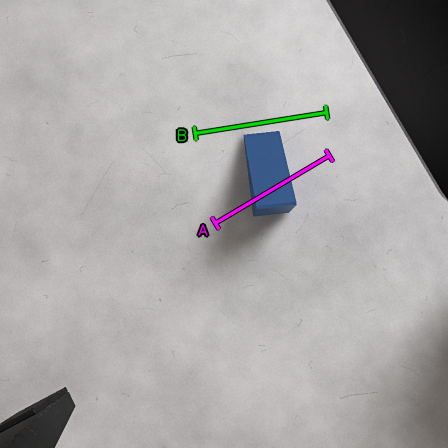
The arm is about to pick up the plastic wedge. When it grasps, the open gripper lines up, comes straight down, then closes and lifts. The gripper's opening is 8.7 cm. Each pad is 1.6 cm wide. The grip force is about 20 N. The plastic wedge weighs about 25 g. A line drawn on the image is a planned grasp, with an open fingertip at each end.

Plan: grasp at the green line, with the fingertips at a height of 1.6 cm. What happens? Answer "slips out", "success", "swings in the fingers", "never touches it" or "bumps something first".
never touches it
